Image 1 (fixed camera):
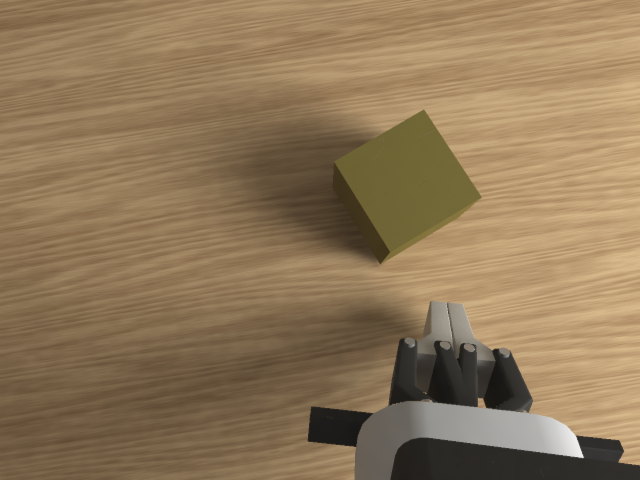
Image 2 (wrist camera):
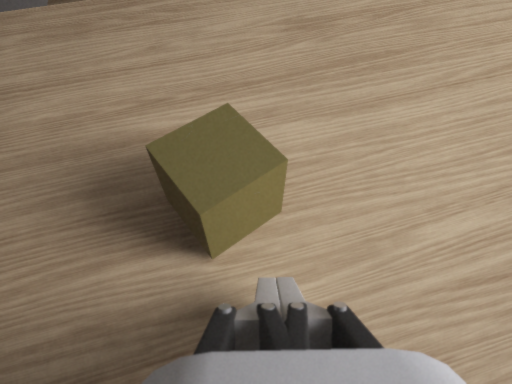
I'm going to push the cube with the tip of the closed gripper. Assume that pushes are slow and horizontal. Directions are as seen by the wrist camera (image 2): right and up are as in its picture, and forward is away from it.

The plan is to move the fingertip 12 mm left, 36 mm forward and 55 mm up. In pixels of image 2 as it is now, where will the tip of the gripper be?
(250, 182)

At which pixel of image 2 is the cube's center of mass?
(220, 181)

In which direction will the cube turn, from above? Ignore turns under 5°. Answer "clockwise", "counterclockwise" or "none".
counterclockwise

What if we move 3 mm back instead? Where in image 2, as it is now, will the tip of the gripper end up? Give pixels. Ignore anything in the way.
(276, 303)

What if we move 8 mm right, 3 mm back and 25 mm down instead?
(294, 358)

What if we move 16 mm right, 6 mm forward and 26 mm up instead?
(308, 240)

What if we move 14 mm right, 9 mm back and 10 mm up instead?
(309, 283)

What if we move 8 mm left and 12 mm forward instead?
(257, 293)
